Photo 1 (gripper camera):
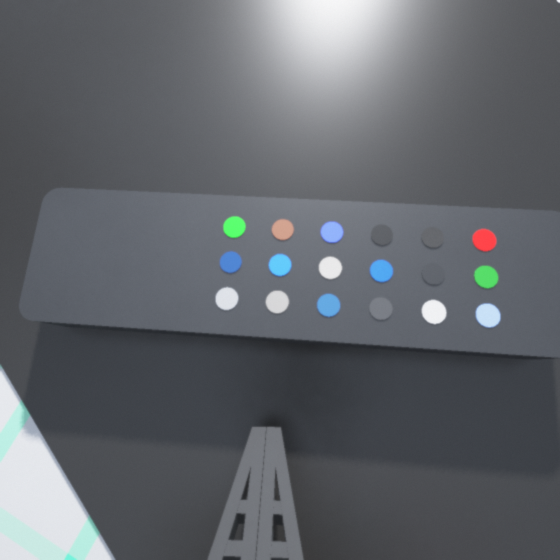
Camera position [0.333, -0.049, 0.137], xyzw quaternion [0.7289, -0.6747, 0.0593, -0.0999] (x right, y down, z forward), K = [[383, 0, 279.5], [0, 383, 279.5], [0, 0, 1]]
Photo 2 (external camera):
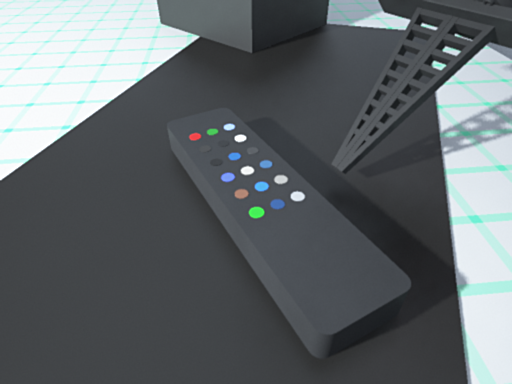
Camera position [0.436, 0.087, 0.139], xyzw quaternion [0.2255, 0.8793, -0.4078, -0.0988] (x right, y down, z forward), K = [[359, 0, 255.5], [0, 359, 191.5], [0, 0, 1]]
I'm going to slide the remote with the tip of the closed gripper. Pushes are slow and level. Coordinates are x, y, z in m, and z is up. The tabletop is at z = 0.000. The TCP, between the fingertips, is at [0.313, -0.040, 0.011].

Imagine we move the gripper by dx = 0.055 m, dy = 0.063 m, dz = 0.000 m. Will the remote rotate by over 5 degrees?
Yes.
